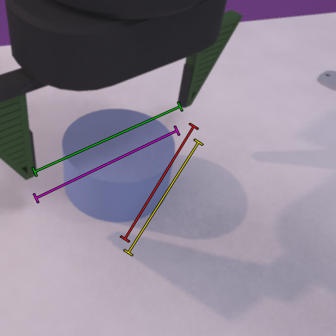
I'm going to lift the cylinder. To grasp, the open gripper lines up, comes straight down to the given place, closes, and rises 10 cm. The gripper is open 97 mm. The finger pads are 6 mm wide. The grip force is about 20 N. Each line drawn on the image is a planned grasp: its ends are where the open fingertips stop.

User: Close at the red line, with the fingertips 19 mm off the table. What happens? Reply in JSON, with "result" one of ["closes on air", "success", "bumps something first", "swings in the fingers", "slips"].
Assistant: {"result": "slips"}
